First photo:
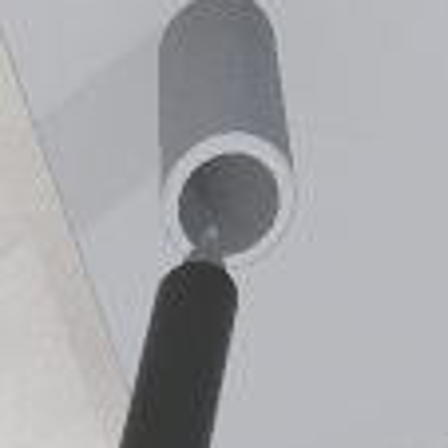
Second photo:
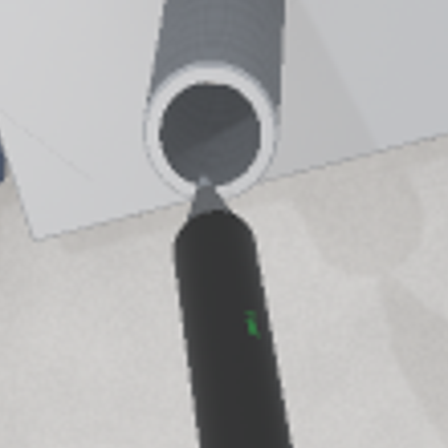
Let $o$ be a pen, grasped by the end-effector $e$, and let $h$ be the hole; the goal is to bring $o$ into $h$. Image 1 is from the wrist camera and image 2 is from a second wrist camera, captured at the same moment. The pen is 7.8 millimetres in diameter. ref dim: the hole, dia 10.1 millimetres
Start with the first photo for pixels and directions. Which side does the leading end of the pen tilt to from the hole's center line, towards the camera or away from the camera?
Towards
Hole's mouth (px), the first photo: (228, 204)
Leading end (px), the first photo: (212, 229)
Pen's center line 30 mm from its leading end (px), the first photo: (172, 413)
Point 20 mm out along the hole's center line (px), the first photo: (235, 289)
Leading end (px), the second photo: (203, 179)
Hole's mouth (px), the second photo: (210, 135)
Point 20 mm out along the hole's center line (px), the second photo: (200, 218)
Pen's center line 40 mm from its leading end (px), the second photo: (243, 433)
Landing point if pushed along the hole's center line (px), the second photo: (206, 153)
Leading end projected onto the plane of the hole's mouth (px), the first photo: (210, 203)
